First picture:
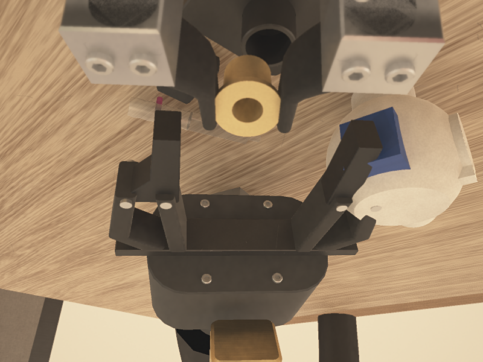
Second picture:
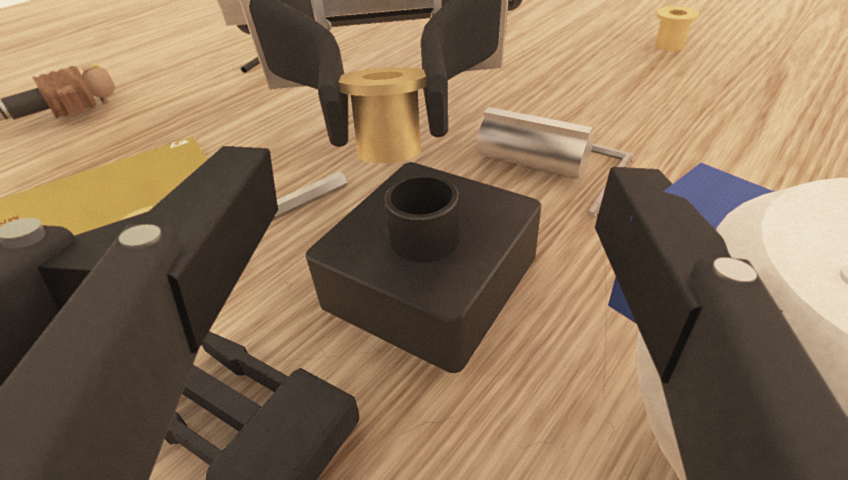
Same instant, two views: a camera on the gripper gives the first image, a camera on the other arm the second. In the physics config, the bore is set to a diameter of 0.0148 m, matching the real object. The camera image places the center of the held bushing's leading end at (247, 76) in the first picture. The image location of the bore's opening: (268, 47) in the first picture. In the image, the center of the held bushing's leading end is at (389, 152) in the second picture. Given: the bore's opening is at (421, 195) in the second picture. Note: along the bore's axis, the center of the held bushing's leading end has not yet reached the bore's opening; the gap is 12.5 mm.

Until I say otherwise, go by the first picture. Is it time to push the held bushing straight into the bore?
No. Tilt the held bushing's tail end 13 degrees away from the camera, pivoting on its leading end. Move the held bushing 6.4 mm right. Then slide it straight in.

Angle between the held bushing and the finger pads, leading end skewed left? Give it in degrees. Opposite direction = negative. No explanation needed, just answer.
2

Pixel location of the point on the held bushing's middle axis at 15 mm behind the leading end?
(247, 106)

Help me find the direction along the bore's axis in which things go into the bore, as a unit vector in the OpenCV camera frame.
[0.04, -0.88, 0.48]

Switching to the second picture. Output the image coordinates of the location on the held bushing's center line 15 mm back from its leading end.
(383, 84)

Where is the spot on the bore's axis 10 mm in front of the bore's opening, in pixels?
(418, 159)

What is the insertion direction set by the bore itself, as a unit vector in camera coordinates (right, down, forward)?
[0.06, 0.75, 0.65]

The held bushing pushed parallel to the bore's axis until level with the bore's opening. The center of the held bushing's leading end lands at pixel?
(394, 197)

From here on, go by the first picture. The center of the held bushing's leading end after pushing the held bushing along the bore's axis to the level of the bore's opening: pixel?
(248, 46)
